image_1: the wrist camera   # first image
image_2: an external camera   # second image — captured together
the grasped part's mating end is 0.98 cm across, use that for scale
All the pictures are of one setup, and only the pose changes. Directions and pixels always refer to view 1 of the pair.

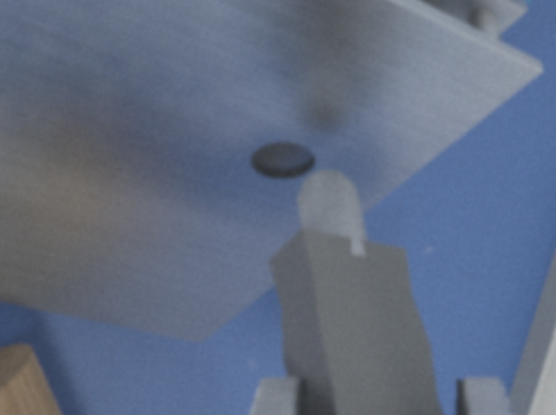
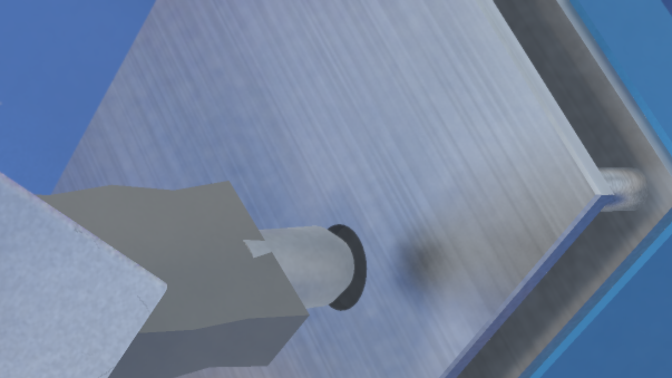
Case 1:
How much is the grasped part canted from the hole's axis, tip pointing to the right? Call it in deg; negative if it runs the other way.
-7.2
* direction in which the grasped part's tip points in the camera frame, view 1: [-0.20, -0.78, 0.59]

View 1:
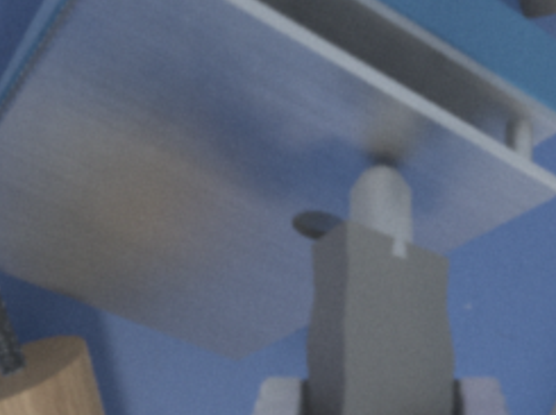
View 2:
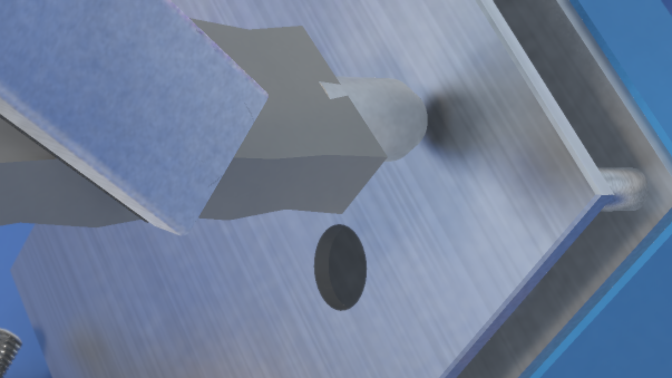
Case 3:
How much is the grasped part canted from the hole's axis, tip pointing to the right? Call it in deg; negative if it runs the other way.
-7.0
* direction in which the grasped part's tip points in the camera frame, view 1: [0.00, -0.80, 0.60]

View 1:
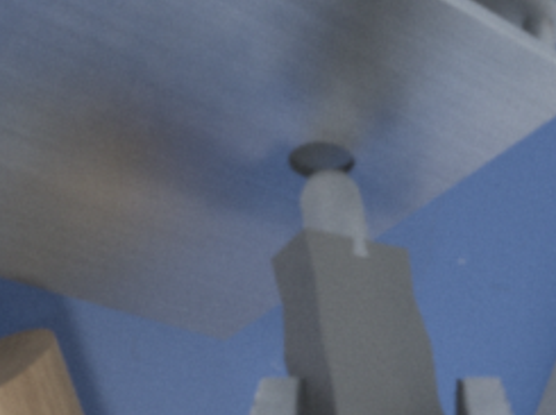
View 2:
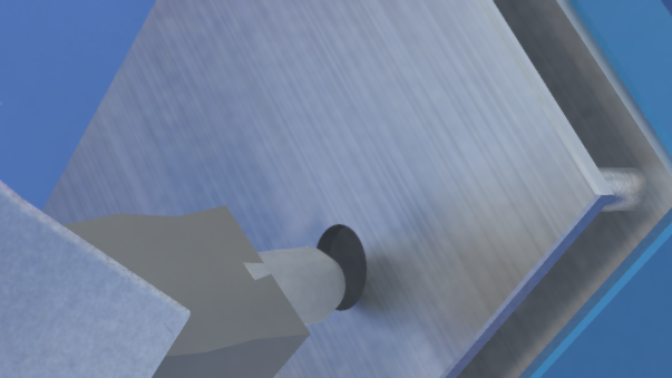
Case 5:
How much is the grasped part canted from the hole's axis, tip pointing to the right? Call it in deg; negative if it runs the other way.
-10.9
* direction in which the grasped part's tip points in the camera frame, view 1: [-0.19, -0.79, 0.59]

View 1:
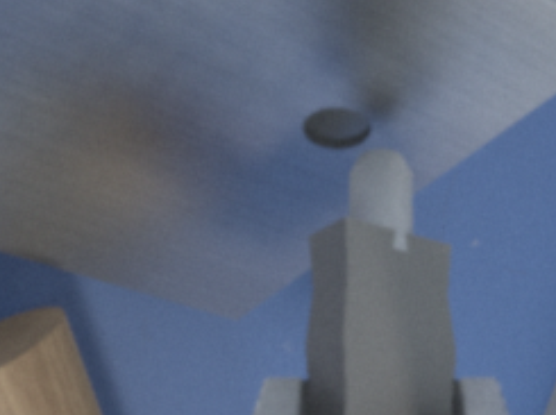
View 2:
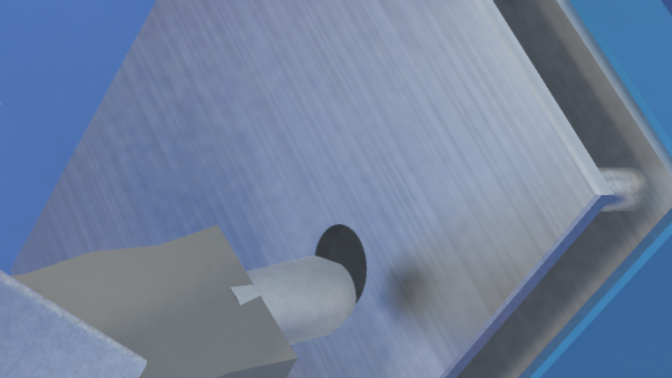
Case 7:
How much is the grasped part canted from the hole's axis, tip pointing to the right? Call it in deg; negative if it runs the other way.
-0.5
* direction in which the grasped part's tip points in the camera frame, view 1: [0.00, -0.89, 0.46]
